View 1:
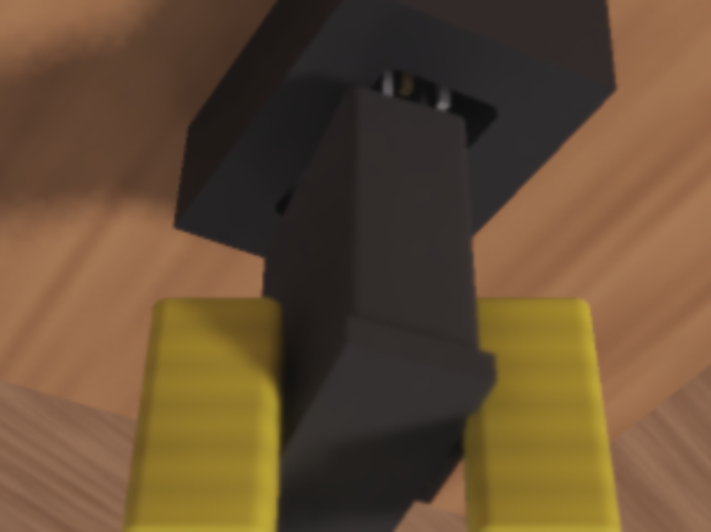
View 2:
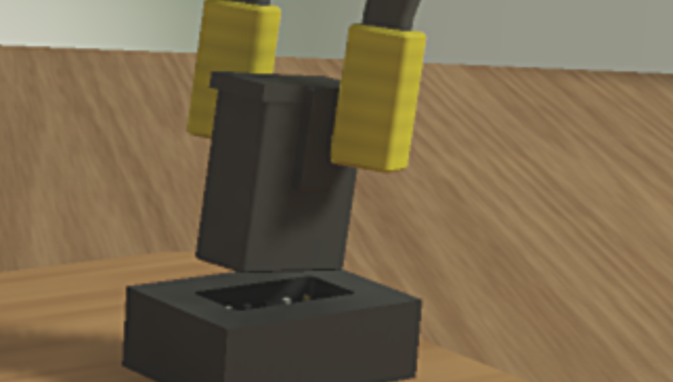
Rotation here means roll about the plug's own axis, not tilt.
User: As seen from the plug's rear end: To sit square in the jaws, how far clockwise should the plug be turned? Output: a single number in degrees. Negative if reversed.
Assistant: -21
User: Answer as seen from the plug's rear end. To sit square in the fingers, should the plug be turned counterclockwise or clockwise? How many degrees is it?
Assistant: Counterclockwise, 21°
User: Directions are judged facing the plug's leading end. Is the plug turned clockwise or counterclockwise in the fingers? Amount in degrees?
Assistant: Counterclockwise, 21°
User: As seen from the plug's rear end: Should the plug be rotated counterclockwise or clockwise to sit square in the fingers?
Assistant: Counterclockwise
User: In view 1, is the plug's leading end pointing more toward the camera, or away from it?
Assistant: Away
